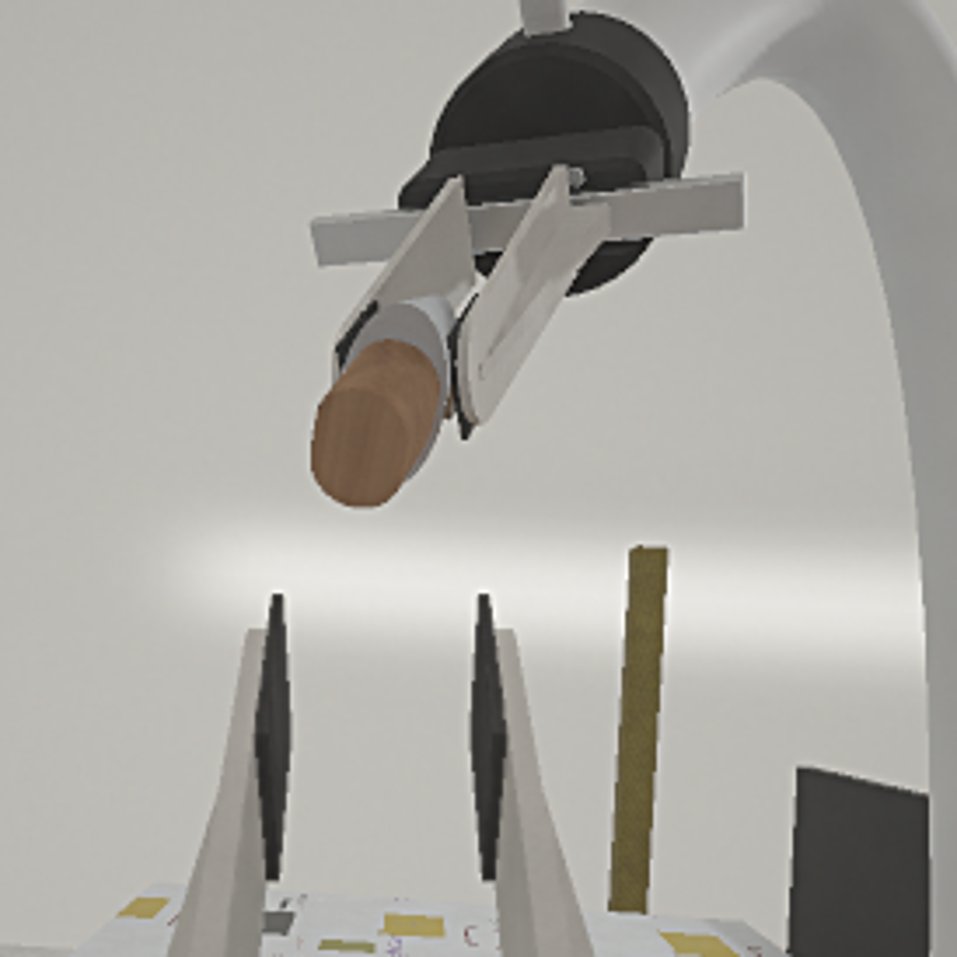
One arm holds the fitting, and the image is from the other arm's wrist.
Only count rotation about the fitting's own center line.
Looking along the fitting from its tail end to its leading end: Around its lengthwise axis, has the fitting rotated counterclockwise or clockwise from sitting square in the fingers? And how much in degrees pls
Counterclockwise, 21°
